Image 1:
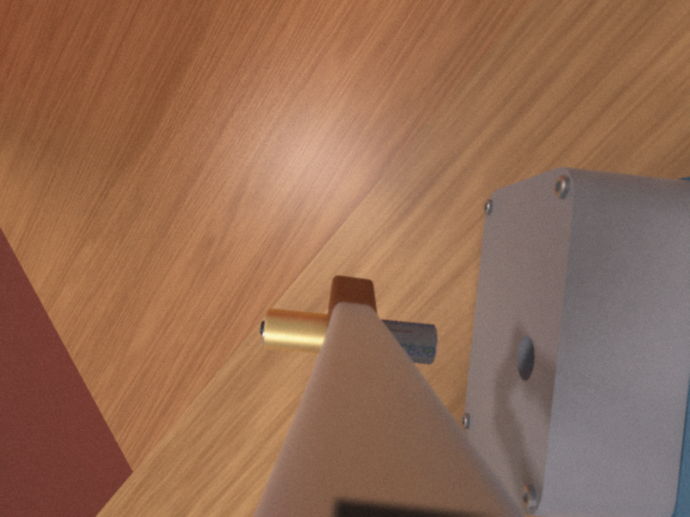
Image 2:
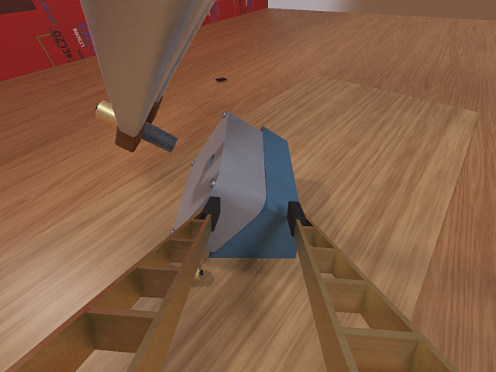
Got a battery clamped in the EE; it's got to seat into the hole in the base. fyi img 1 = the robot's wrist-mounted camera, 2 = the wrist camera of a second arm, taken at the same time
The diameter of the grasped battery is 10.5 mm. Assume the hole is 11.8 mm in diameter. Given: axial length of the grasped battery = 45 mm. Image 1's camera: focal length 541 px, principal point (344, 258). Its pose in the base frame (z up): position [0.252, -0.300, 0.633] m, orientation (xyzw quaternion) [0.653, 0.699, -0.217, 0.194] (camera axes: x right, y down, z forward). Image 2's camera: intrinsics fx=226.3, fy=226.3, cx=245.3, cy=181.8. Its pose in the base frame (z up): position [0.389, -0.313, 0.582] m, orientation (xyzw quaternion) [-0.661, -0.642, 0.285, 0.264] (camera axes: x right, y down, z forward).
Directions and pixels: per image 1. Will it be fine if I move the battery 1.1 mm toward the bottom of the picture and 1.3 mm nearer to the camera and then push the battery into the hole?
Yes. It's already straight, so go ahead.
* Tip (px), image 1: (433, 344)
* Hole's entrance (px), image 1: (525, 357)
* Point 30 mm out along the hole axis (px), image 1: (412, 346)
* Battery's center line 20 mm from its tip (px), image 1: (357, 337)
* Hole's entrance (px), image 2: (210, 162)
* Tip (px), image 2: (174, 145)
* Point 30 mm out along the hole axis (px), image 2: (166, 140)
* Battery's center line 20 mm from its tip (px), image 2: (142, 129)
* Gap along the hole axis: 24.2 mm
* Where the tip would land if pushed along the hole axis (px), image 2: (209, 162)
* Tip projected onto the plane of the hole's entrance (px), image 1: (523, 353)
